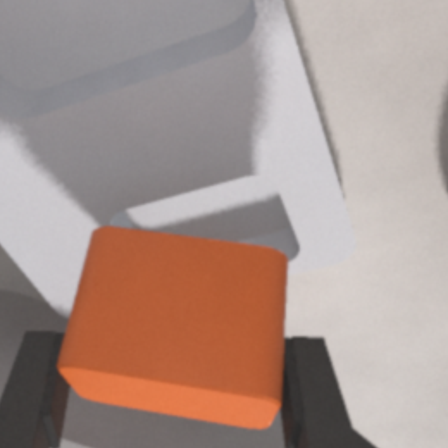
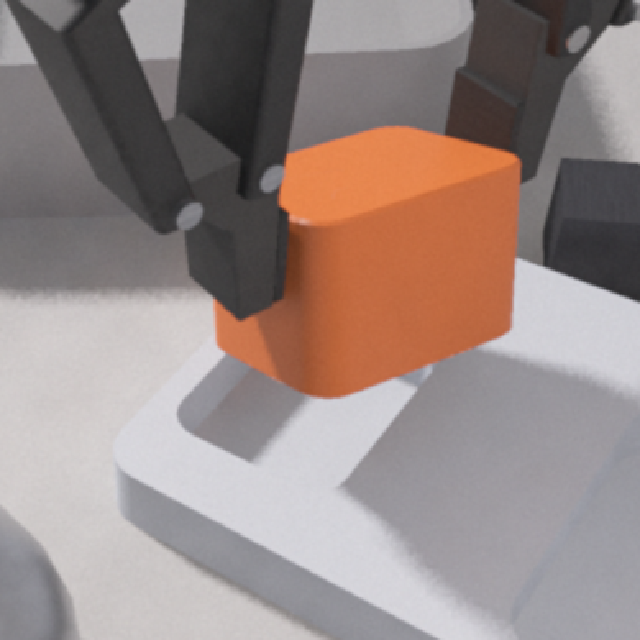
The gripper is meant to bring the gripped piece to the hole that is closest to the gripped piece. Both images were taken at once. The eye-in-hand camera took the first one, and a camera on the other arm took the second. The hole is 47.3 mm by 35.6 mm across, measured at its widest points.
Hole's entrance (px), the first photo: [206, 238]
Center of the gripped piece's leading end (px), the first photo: [188, 265]
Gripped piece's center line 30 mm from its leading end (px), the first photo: [169, 391]
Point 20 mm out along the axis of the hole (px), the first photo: [207, 296]
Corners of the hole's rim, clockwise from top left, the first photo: [102, 216], [270, 170], [305, 259], [152, 294]
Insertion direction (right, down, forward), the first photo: [0.04, -0.61, 0.79]
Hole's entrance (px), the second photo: [307, 384]
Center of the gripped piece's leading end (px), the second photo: [361, 336]
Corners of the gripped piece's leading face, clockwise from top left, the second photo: [207, 343], [392, 278], [521, 329], [324, 405]
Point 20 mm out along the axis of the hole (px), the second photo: [315, 309]
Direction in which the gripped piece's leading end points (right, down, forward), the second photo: [0.12, 0.89, 0.44]
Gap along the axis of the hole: 16 mm
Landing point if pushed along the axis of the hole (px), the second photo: [353, 398]
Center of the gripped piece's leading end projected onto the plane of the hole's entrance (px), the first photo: [189, 218]
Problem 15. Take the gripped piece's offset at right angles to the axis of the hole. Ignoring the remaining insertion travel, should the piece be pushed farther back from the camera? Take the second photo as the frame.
Yes.
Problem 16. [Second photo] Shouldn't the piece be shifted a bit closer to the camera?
No
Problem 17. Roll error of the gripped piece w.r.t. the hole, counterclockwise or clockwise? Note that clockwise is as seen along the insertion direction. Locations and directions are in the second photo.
Clockwise
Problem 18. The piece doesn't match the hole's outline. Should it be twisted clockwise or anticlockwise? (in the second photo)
anticlockwise
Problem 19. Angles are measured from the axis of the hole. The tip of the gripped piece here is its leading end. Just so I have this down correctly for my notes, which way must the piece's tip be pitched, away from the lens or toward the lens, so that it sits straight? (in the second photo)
Away
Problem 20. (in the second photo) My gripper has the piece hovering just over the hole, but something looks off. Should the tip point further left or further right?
Further left.
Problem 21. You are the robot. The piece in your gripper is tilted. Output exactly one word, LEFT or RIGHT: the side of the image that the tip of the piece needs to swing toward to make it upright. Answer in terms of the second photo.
LEFT
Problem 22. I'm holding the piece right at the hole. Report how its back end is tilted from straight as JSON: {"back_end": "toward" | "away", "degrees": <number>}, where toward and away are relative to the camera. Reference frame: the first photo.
{"back_end": "away", "degrees": 18}
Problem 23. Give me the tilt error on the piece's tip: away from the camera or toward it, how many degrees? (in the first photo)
Toward the camera, 18°
